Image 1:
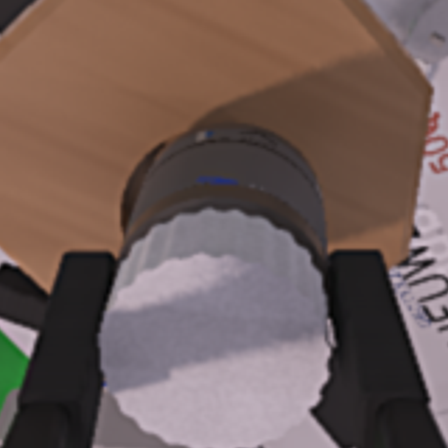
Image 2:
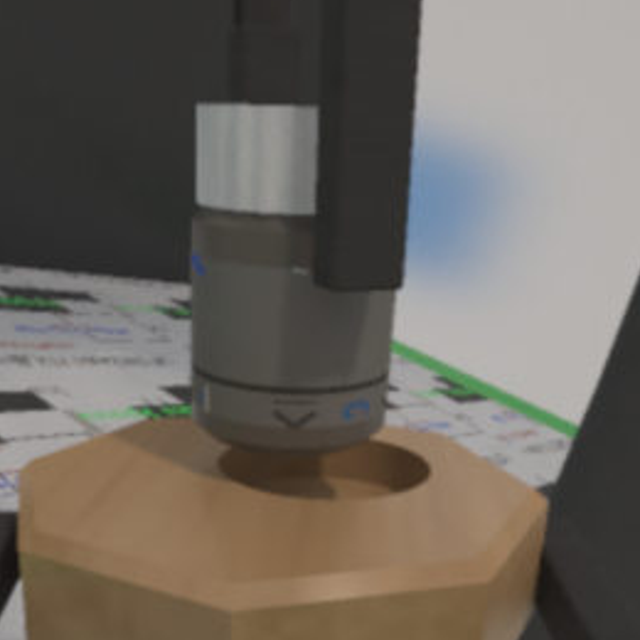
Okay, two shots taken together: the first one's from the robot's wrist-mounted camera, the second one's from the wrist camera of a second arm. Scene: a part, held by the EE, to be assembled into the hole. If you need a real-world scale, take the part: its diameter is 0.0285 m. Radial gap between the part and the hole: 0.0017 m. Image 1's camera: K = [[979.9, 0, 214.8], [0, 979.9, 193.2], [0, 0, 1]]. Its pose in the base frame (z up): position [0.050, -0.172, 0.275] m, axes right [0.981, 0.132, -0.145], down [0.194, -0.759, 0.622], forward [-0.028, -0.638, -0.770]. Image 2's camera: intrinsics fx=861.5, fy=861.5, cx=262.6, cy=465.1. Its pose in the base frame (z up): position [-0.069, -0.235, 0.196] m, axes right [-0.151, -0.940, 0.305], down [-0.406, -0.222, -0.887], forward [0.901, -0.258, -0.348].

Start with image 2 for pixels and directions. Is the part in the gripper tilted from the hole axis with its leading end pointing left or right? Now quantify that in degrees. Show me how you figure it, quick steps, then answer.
Leading end at (287, 427)
30 mm back along its center line: (296, 218)
If it were straight, that would be at (293, 217)
The difference has a component of 3.9 px right
At about 7.3 px/mm, that's 3.9 / 7.3 = 0.5 mm
Its rear end leans asin(0.5 / 30) = 1° that way, so its leading end points left
=> 1° left
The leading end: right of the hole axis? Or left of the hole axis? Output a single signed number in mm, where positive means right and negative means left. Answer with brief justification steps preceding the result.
Leading end at (287, 427), hole at (323, 463)
Gap along the axis ≈ 5.4 mm
Pushed straight in, it lands at (286, 461)
Its miss has a component of 36.9 px left
Scale that way ≈ 6.65 px/mm
Offset = 36.9 / 6.65 = 5.5 mm
=> -5.5
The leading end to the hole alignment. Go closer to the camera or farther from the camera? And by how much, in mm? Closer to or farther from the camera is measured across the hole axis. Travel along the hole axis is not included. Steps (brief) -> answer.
Image 2: leading end at (287, 427), hole at (323, 463)
Image 1: leading end at (231, 203), hole at (217, 218)
Let g be the gap along the axis, d the offset away from image 2's camera, and s the offset to the right in image 2
s ≈ -5.5 mm
In image 2 it looks 5.2 mm out along the axis: 0.95 g + 0.31 d + 0.01 s = 5.2
In image 1 it looks 2.3 mm across the axis (right is positive): 0.93 d - 0.37 s = 2.3
Solving: g = 5.4 mm, d = 0.3 mm
=> 0.3 mm closer
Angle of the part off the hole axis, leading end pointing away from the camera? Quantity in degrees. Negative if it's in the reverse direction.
3
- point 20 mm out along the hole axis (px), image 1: (217, 277)
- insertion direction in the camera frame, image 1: [0.00, -0.40, 0.91]
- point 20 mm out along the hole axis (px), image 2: (328, 330)
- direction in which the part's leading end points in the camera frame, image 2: [-0.03, 0.93, 0.37]
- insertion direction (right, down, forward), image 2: [-0.02, 0.95, 0.31]
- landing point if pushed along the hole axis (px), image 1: (231, 189)
